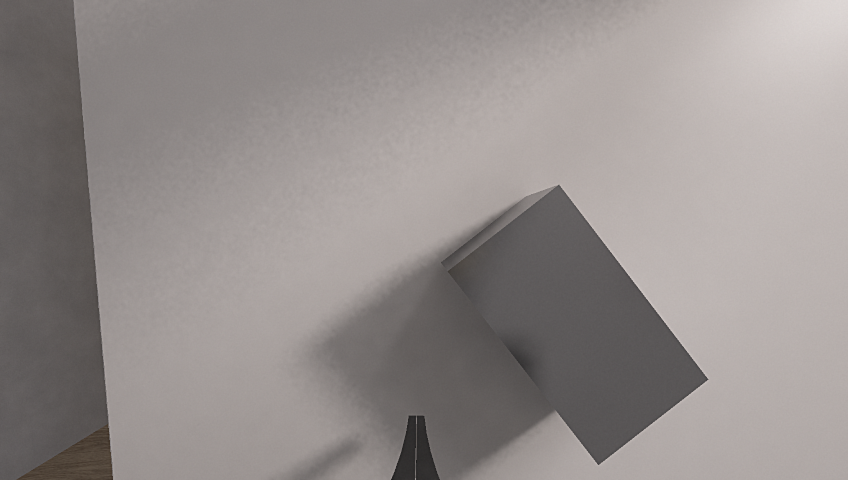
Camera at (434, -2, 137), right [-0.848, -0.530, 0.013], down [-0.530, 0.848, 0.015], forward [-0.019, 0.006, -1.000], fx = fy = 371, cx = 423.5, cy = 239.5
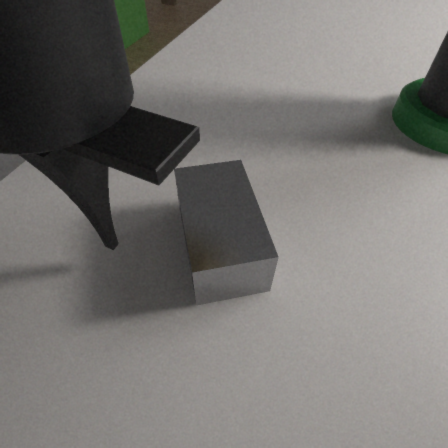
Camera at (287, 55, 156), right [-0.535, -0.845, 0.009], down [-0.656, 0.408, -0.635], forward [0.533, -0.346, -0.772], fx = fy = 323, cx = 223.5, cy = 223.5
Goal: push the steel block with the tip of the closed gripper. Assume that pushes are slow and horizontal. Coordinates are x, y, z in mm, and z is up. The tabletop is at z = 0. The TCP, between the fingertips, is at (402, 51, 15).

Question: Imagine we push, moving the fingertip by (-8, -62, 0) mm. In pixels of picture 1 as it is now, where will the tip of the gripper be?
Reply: (536, 274)

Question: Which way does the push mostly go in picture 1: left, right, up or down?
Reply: up

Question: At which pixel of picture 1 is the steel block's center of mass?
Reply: (557, 313)

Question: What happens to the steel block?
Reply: It slides, and turns clockwise by about 35° (seen from above).

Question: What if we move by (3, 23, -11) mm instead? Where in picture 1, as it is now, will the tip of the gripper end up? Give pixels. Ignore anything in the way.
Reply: (377, 455)

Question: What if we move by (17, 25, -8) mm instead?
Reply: (336, 446)

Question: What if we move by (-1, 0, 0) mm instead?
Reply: (418, 422)
